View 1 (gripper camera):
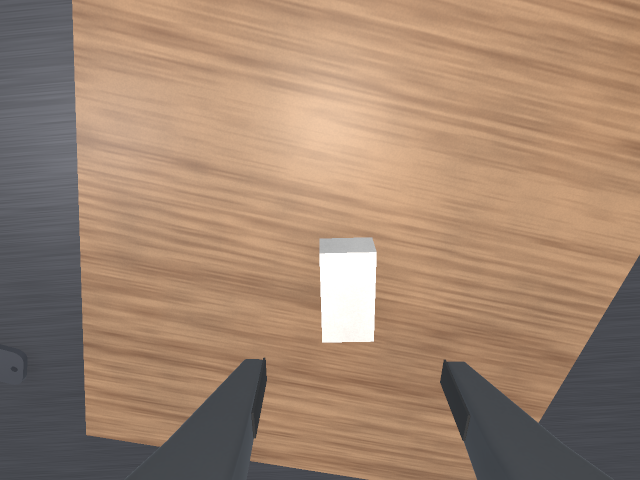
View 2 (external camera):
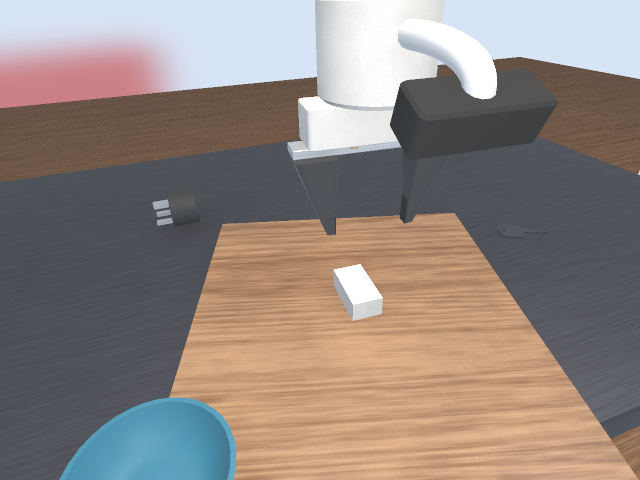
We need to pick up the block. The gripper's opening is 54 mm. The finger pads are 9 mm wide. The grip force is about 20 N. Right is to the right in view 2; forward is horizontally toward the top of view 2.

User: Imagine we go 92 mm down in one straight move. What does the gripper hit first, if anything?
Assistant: The table
